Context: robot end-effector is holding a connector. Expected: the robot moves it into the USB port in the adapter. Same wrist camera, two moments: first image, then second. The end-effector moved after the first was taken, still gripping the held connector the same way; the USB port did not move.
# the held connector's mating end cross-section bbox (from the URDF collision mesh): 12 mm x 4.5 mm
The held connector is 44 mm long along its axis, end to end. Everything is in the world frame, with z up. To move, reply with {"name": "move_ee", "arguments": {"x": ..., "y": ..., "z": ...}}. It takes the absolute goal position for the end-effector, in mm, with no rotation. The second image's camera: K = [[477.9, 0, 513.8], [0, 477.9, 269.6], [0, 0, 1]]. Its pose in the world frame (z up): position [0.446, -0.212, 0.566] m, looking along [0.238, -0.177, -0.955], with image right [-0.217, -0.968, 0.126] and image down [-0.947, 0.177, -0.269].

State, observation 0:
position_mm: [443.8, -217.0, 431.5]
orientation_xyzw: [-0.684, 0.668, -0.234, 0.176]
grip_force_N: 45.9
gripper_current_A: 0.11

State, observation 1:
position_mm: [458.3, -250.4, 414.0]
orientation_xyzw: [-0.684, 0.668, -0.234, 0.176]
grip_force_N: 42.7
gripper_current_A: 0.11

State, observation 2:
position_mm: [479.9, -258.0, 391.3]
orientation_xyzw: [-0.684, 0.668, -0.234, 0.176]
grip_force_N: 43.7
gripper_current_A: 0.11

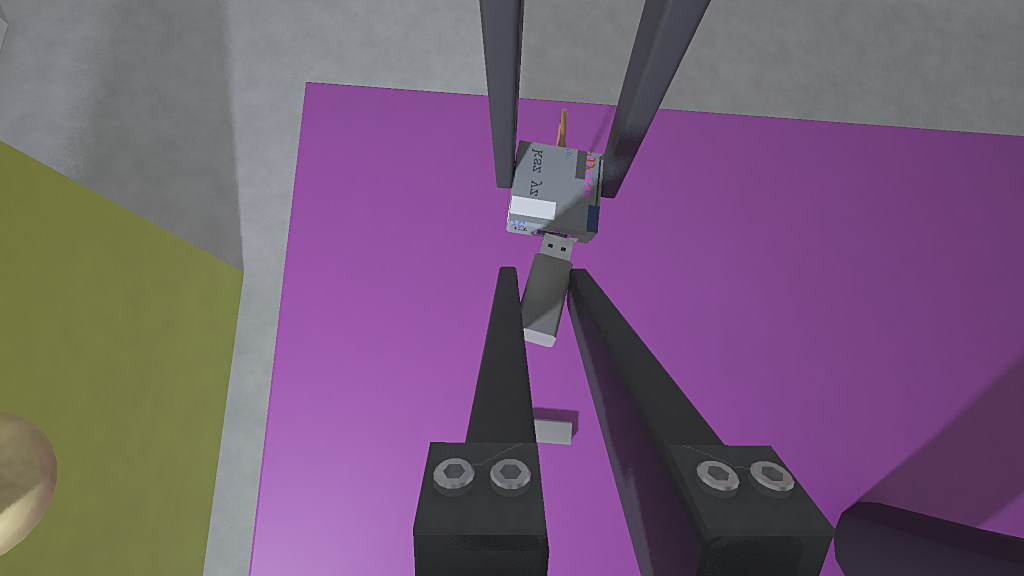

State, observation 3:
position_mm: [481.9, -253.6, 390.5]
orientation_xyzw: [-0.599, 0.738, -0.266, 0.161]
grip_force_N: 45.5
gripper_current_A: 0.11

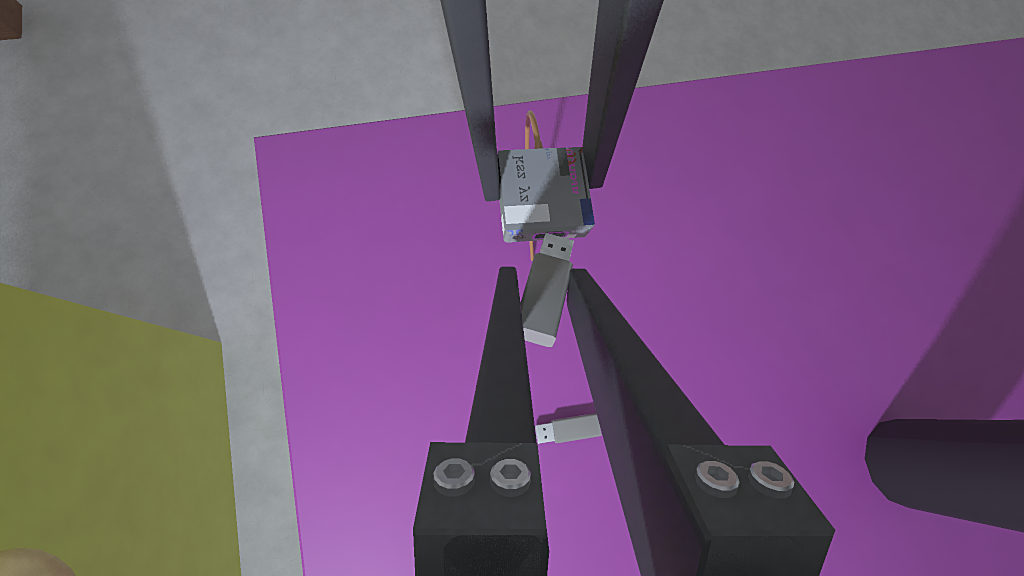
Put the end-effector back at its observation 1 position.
{"name": "move_ee", "arguments": {"x": 458.3, "y": -250.4, "z": 414.0}}
